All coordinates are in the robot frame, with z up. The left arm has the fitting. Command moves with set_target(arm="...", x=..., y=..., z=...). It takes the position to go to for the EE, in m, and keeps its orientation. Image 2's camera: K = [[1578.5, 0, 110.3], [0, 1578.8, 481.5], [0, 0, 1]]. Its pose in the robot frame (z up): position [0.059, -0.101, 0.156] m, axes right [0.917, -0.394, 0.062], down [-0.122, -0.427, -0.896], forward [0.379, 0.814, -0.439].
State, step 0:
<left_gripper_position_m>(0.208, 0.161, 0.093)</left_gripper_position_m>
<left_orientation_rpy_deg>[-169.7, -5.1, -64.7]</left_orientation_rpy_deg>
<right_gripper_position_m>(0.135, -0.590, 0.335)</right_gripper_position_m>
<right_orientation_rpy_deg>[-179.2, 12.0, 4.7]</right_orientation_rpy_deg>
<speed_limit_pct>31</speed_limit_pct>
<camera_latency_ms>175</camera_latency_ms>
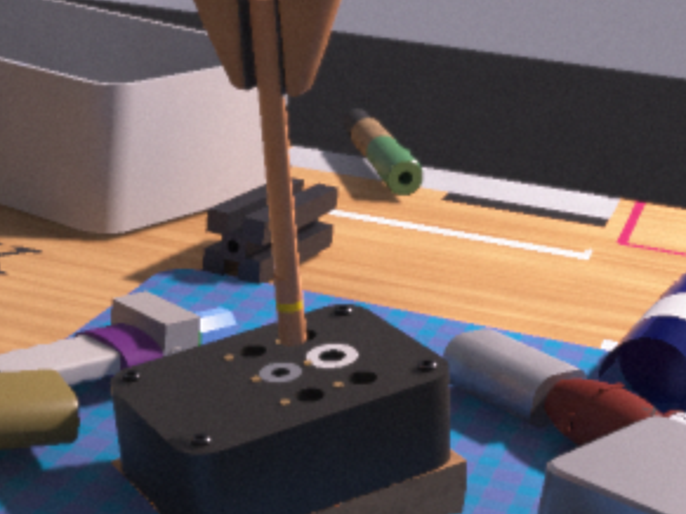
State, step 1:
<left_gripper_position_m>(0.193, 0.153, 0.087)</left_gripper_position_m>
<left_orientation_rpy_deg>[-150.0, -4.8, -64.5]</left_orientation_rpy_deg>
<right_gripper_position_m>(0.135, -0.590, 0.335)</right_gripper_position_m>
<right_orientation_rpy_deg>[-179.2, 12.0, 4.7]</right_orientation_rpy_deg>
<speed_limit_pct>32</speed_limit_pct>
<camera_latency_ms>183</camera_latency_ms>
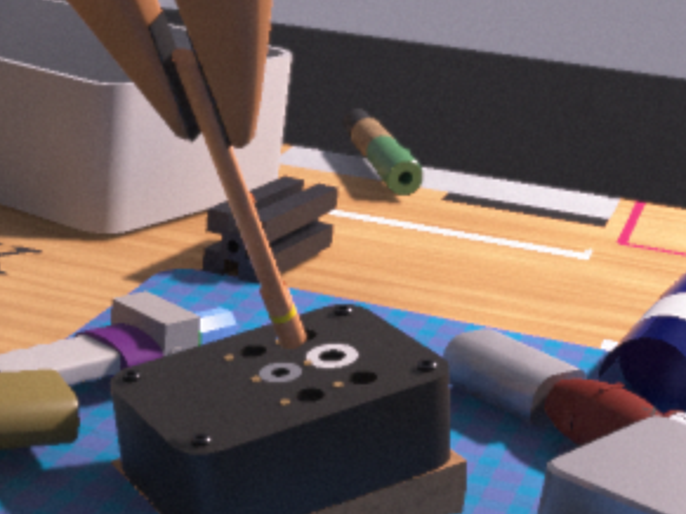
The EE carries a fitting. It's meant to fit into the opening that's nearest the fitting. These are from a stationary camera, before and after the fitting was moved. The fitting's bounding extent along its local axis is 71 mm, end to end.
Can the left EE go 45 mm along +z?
set_target(arm="left", x=0.193, y=0.153, z=0.132)

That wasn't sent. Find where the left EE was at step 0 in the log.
(0.208, 0.161, 0.093)
